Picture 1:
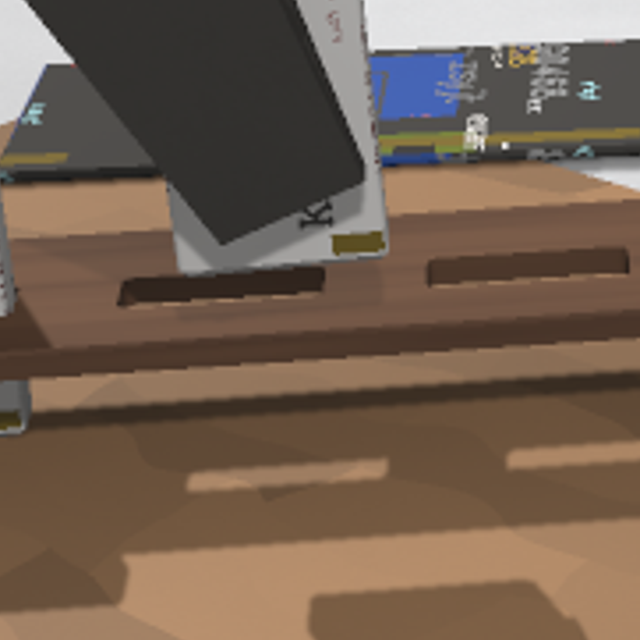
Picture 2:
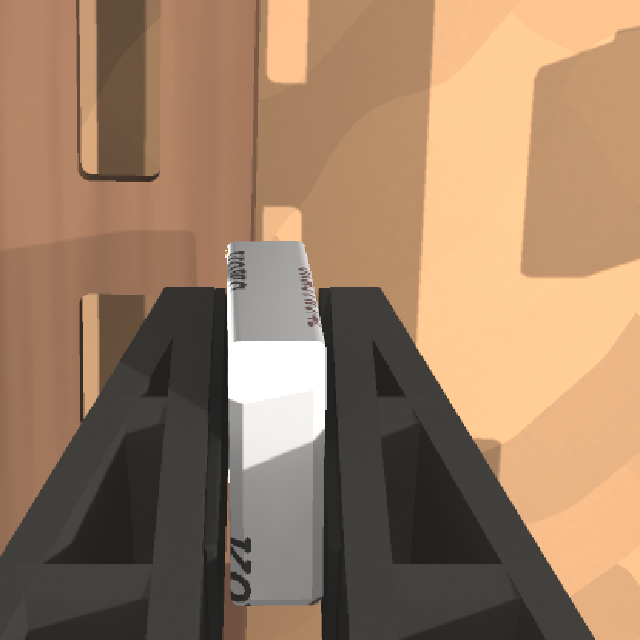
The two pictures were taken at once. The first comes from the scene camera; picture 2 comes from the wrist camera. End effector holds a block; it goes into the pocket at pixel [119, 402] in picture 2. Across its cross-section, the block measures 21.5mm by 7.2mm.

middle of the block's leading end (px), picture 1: [285, 257]
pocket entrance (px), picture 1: [222, 287]
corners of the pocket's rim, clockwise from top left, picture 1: [122, 278], [326, 265], [323, 295], [115, 309]
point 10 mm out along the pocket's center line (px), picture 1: [212, 202]
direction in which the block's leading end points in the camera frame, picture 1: [0.05, 0.89, 0.45]
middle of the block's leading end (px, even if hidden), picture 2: [265, 351]
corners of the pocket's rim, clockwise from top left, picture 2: [79, 293], [159, 295], [159, 506], [81, 505]
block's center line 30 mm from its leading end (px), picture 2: [277, 475]
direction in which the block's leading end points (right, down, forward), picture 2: [-0.03, -0.33, 0.94]
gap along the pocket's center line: 9.3 mm
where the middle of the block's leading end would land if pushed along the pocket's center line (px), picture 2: [265, 323]
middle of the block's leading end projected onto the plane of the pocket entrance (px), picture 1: [294, 338]
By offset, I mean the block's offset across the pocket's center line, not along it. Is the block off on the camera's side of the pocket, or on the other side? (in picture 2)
the camera's side
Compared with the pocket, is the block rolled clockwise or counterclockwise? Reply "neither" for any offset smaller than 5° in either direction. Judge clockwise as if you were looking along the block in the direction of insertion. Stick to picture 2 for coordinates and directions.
neither
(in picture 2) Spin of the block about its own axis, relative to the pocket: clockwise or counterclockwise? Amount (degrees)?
counterclockwise, 1°
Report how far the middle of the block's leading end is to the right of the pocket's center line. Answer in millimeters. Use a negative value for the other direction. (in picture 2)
13.2
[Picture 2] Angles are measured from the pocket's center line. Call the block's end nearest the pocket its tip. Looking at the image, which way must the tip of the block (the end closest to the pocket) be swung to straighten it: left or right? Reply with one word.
right
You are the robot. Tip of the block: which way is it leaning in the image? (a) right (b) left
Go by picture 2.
b
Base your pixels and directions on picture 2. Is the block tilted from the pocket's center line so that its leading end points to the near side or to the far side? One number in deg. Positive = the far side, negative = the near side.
-1
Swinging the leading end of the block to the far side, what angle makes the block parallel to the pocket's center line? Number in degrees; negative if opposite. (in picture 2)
1
